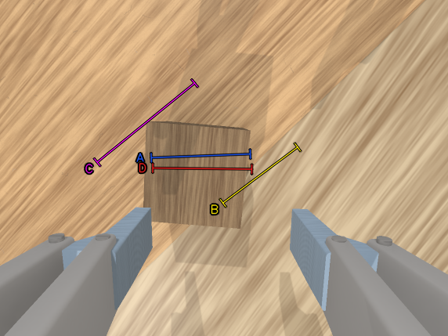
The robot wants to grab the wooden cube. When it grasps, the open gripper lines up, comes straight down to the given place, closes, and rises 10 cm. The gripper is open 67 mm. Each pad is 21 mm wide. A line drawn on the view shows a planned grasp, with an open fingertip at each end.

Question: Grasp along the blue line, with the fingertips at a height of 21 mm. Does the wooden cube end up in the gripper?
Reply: Yes
